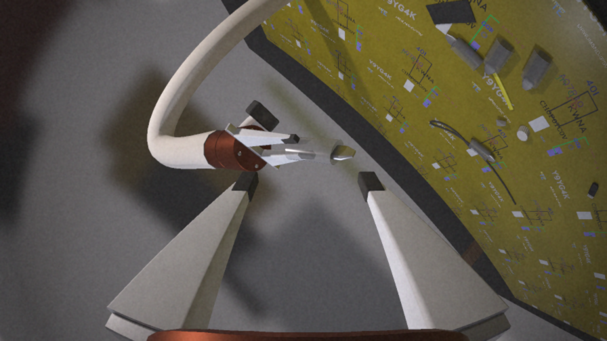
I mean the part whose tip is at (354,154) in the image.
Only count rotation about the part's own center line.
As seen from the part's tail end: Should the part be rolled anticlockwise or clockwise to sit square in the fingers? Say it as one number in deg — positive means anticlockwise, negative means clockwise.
-20
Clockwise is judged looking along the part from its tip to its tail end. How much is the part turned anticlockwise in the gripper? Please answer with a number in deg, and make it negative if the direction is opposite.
-20
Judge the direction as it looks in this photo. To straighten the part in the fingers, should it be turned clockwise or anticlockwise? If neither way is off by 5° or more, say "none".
Anticlockwise
